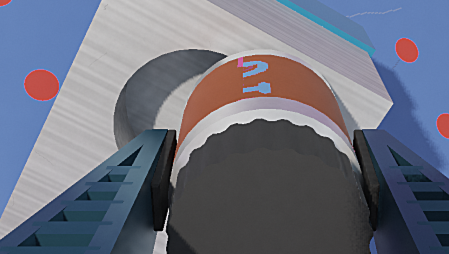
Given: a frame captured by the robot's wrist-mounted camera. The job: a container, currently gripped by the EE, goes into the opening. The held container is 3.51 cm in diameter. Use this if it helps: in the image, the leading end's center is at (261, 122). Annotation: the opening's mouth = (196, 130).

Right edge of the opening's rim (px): (279, 137)
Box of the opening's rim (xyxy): [113, 49, 279, 202]
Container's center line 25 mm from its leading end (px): (264, 170)
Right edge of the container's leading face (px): (329, 128)
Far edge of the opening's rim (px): (191, 203)
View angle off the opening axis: 23 degrees
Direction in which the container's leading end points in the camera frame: [-0.03, -0.43, 0.90]
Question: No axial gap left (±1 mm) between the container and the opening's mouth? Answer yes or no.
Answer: Yes
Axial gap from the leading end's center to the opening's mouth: 0.4 mm
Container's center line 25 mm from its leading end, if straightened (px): (262, 169)
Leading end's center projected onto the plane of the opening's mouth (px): (261, 121)
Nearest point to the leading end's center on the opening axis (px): (196, 130)
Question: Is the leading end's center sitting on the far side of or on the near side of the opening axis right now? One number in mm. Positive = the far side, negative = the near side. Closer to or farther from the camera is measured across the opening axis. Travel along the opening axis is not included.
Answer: -3.6
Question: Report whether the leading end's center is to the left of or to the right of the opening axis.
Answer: Right
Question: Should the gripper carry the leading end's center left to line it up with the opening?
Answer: Yes
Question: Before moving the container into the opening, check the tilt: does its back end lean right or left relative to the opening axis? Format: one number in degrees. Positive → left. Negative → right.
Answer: -1
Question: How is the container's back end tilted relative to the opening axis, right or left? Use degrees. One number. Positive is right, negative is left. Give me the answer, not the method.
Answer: 1
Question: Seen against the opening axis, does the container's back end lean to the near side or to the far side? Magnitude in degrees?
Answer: 0 degrees
